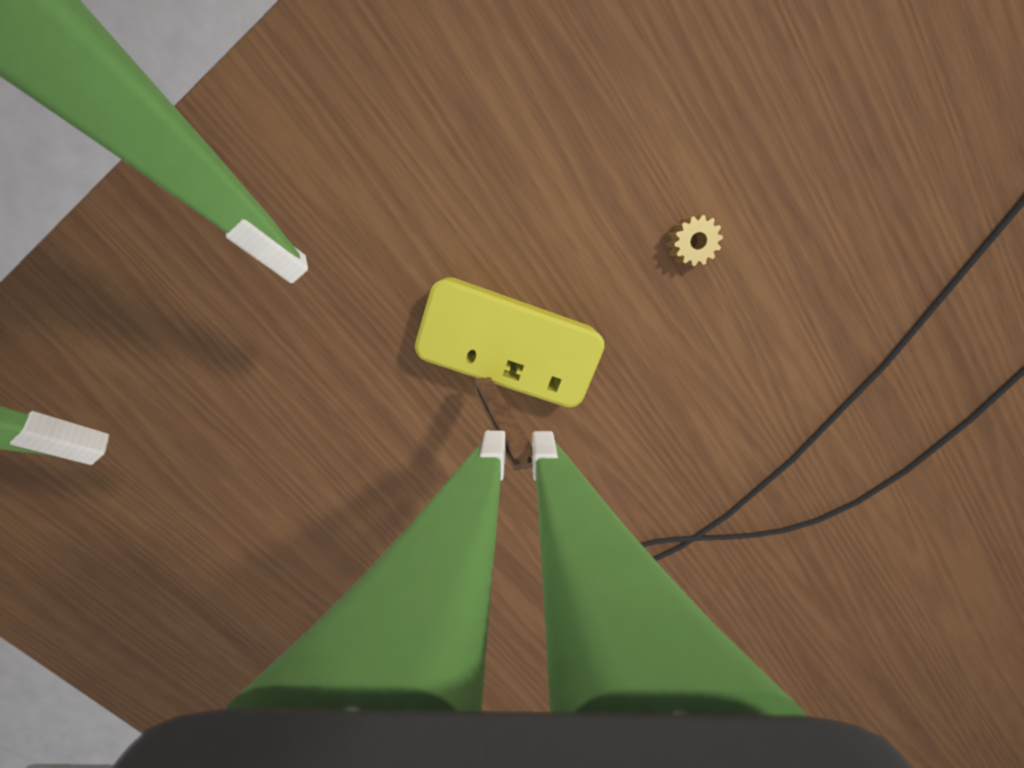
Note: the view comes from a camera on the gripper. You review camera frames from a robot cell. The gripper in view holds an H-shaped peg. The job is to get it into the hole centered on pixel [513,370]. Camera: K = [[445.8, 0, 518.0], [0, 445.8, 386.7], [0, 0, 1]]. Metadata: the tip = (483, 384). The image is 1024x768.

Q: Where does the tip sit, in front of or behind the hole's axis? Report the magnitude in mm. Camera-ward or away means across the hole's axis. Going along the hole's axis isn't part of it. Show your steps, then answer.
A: Tip at (483, 384), hole at (513, 370)
Gap along the axis ≈ 2.6 mm
Pushed straight in, it lands at (483, 383)
Its miss has a component of 14.4 px away from the viewer
Scale that way ≈ 1.93 px/mm
Offset = 14.4 / 1.93 = 7.5 mm
=> Behind, 7.5 mm
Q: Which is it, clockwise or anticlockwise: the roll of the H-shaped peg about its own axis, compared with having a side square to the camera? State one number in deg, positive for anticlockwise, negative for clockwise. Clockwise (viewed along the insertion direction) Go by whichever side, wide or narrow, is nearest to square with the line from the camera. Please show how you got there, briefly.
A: Across its tip, its midline runs from (475, 385) to (490, 384)
Square to the camera, that would run from (476, 388) to (490, 381)
So it's rolled about 25° clockwise
=> -25
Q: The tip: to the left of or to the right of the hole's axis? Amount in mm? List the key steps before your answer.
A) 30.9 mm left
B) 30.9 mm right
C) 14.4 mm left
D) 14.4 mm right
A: Tip at (483, 384), hole at (513, 370)
Gap along the axis ≈ 2.6 mm
Pushed straight in, it lands at (483, 383)
Its miss has a component of 29.0 px to the left
Scale that way ≈ 2.01 px/mm
Offset = 29.0 / 2.01 = 14.4 mm
=> C
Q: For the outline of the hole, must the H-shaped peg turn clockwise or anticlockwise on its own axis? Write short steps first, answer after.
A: Across its tip, its midline runs from (475, 385) to (490, 384)
Matched to the hole, that would run from (475, 383) to (490, 386)
So it's rolled about 19° anticlockwise
=> Clockwise
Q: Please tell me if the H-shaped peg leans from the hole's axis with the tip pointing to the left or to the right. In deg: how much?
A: Left, 16°
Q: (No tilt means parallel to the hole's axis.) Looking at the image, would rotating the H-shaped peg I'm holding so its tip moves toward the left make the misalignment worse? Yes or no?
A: Yes
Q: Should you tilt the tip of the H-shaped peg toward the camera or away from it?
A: away
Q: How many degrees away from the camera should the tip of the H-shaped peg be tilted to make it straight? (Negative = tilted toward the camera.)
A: 6°
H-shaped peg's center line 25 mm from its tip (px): (495, 407)
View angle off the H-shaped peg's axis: 27°
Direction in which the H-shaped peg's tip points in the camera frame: [-0.28, -0.40, 0.87]
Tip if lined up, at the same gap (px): (513, 372)
